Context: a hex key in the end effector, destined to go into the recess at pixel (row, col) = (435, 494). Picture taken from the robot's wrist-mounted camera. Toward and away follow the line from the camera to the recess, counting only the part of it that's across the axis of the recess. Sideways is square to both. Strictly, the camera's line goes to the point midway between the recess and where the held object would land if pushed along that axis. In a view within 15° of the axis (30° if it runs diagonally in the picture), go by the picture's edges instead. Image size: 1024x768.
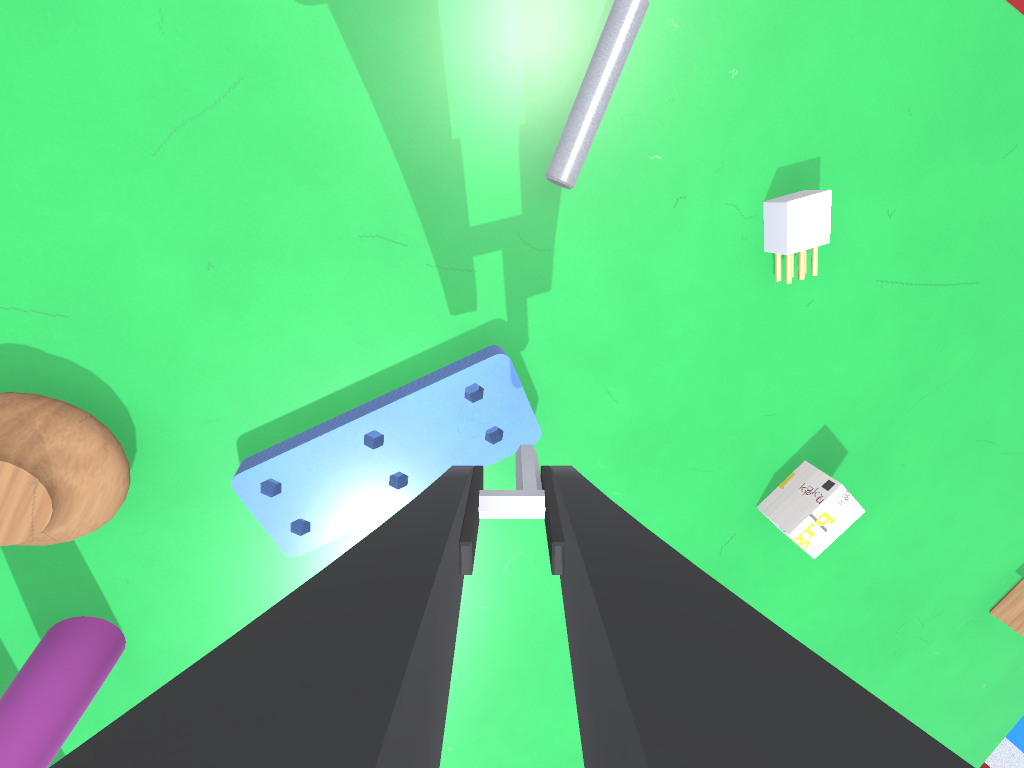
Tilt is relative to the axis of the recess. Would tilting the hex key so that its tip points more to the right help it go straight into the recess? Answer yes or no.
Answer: no

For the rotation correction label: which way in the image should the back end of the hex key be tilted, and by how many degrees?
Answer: Right, 9°

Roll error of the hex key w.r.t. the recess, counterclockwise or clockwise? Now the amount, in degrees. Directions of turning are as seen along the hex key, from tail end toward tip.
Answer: 23 degrees clockwise

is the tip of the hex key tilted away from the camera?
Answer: yes
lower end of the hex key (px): [526, 452]
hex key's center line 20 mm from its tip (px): [528, 480]
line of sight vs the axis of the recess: 29 degrees
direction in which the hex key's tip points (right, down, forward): [0.00, -0.22, 0.98]
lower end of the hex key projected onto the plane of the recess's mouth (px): [512, 426]
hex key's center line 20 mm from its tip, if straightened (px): [545, 489]
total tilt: 16 degrees
